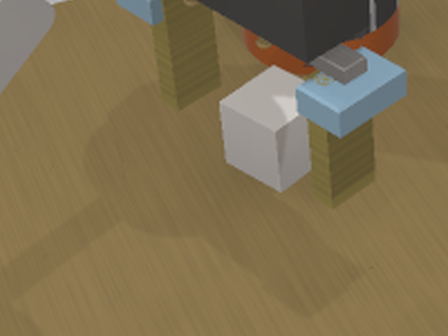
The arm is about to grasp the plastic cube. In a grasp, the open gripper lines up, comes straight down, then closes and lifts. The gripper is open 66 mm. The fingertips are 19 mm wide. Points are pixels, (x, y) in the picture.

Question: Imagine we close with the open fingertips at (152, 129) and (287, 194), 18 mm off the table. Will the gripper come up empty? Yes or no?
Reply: Yes
